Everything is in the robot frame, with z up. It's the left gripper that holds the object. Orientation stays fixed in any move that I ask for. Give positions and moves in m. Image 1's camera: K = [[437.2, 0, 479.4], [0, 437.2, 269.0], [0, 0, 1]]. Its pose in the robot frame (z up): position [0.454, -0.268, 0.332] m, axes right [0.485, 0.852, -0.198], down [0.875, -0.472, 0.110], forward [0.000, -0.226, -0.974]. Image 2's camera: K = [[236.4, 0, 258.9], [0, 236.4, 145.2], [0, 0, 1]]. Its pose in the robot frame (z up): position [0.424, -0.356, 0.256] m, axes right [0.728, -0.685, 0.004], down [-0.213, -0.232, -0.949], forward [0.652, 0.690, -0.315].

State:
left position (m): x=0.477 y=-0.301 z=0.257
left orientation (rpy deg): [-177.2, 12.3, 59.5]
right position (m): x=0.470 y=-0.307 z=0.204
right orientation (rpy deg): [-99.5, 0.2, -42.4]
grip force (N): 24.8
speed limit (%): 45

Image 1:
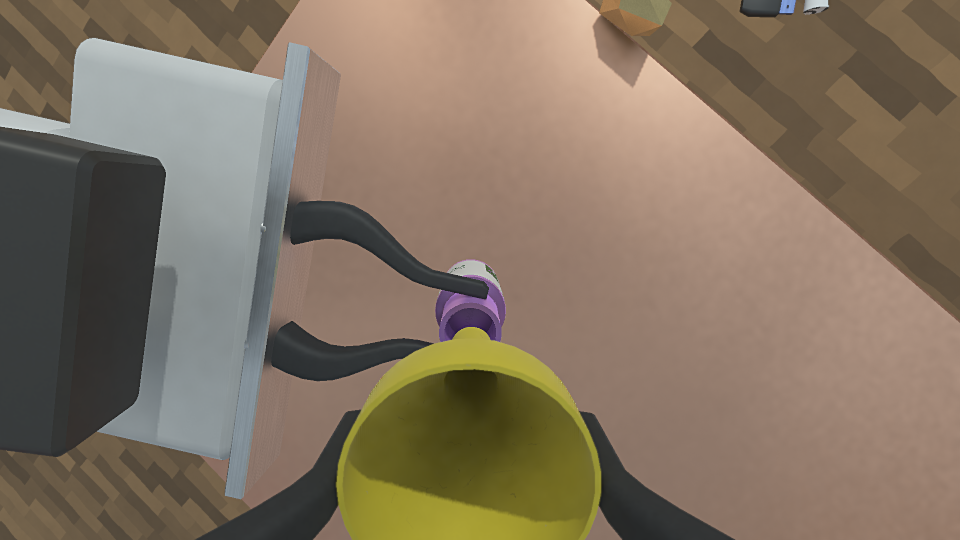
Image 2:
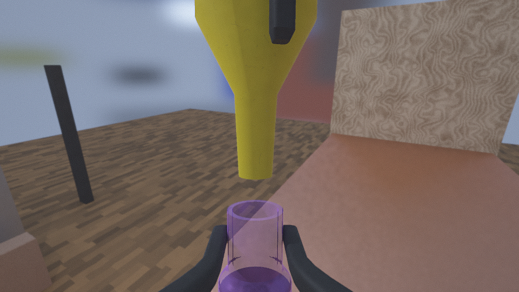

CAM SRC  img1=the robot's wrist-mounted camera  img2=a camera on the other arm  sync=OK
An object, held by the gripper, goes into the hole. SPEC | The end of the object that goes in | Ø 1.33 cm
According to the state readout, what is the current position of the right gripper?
x=0.470 y=-0.307 z=0.204

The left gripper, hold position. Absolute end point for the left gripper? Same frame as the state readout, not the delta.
x=0.477 y=-0.301 z=0.257

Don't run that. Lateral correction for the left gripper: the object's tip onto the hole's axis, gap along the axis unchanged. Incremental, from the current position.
x=0.000 y=0.000 z=0.000
